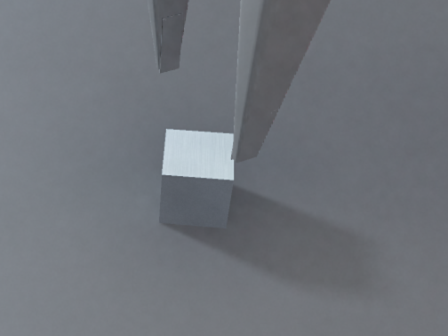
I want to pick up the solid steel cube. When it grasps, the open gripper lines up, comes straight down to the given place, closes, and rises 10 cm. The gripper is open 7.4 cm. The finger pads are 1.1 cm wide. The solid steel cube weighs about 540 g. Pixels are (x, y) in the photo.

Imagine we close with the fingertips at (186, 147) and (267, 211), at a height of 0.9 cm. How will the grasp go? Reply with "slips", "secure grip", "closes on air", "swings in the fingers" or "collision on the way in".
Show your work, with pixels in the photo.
Way in: clear.
The fingers overlap it by 3.2 cm from their tips.
They meet a corner or a slope.
That's too steep for friction to hold.
Answer: slips
